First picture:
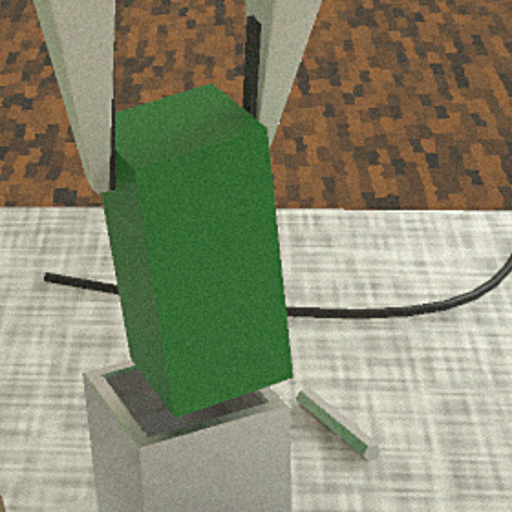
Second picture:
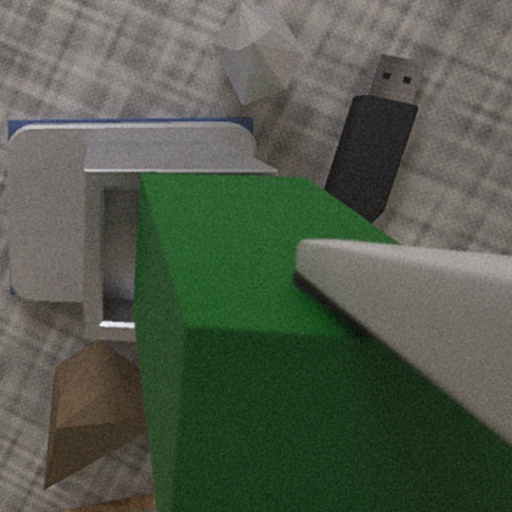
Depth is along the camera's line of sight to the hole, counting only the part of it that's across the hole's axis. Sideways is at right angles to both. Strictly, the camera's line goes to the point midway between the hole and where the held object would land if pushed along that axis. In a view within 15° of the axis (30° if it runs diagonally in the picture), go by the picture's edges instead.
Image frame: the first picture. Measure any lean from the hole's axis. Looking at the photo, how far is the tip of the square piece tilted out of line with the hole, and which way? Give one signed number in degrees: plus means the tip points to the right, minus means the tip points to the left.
4°
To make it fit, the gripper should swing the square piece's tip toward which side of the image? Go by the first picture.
Left
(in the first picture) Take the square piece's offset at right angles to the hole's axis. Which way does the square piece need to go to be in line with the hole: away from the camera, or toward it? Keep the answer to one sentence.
It needs to go away from the camera.
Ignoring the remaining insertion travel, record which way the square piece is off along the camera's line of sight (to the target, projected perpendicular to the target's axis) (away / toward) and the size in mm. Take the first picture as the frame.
Toward, 3.9 mm
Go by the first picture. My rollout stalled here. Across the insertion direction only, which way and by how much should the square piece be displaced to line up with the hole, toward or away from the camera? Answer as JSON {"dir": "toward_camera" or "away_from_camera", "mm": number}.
{"dir": "away_from_camera", "mm": 3.9}
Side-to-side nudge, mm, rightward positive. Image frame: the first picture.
-6.5 mm
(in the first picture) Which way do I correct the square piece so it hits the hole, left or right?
left
